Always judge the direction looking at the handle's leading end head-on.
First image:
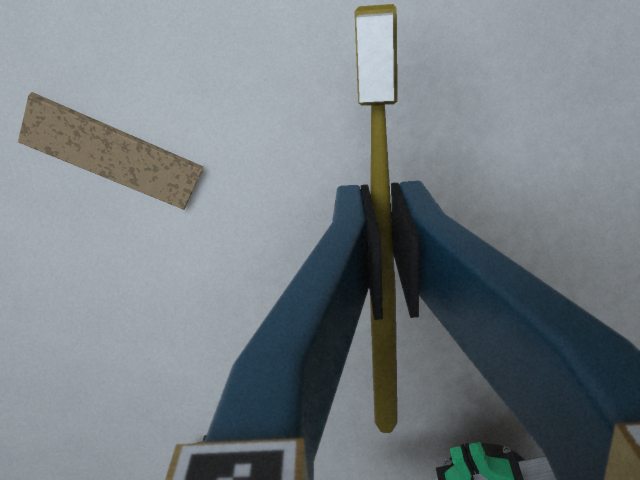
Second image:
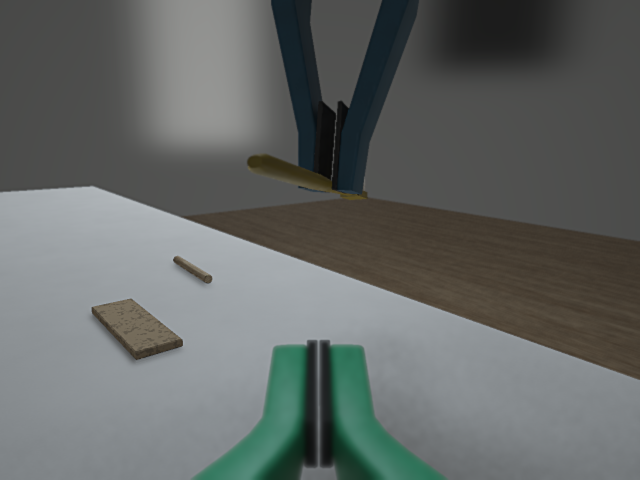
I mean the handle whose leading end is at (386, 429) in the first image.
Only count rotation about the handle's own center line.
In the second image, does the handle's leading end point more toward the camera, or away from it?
Toward
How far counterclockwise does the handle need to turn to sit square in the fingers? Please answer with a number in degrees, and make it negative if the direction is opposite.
-7
